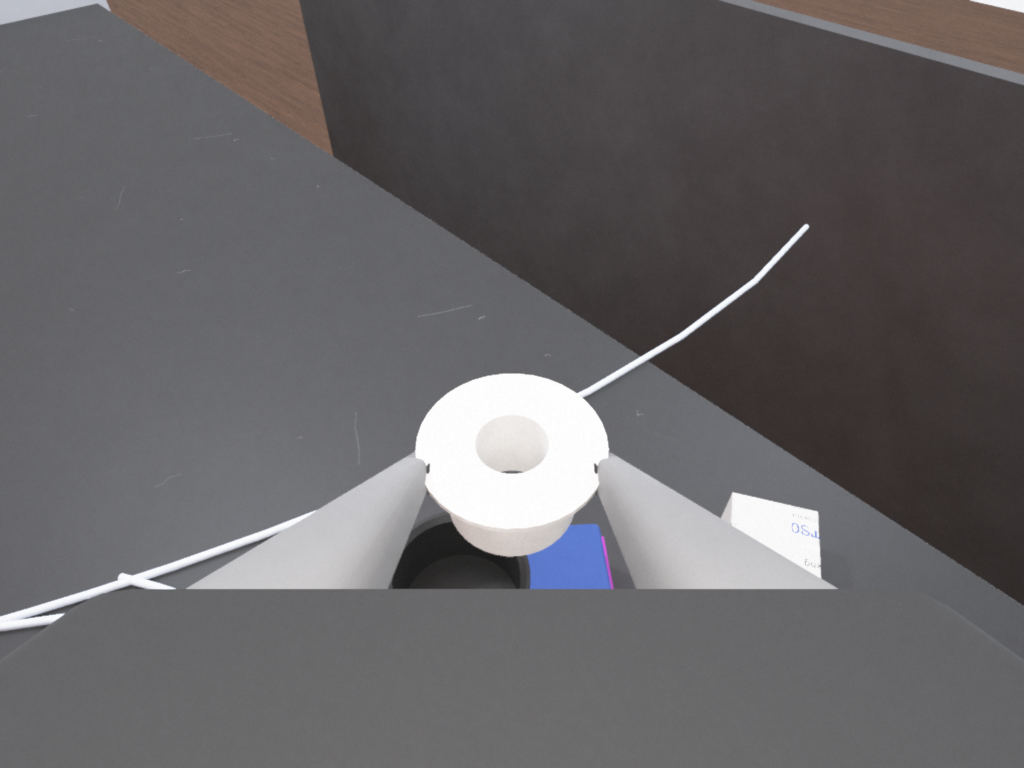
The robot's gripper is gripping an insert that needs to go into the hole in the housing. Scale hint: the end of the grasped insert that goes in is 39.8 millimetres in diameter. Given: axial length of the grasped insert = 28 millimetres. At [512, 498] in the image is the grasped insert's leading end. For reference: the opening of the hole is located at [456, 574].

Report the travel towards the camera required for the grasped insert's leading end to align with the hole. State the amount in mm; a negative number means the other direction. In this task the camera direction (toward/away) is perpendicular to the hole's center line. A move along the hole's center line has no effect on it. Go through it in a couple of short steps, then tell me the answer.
Bottom at [512, 498], hole at [456, 574]
Gap along the axis ≈ 31.4 mm
Pushed straight in, it lands at [512, 547]
Its miss has a component of 23.0 px farther from the camera
Scale that way ≈ 2.68 px/mm
Offset = 23.0 / 2.68 = 8.6 mm
=> 8.6
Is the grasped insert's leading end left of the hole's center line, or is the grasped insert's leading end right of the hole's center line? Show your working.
Bottom at [512, 498], hole at [456, 574]
Gap along the axis ≈ 31.4 mm
Pushed straight in, it lands at [512, 547]
Its miss has a component of 57.5 px right
Scale that way ≈ 2.91 px/mm
Offset = 57.5 / 2.91 = 19.8 mm
=> Right
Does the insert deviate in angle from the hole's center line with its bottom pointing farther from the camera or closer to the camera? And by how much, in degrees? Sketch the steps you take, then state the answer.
If it were straight, the insert would be seen about 32° from end-on
It's seen about 32° from end-on
Its top leans 32 - 32 = 0°
=> 0 deg
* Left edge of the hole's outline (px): [391, 580]
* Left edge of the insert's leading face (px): [448, 502]
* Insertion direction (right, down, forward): [0.00, 0.68, 0.74]
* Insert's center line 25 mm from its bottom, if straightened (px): [512, 449]
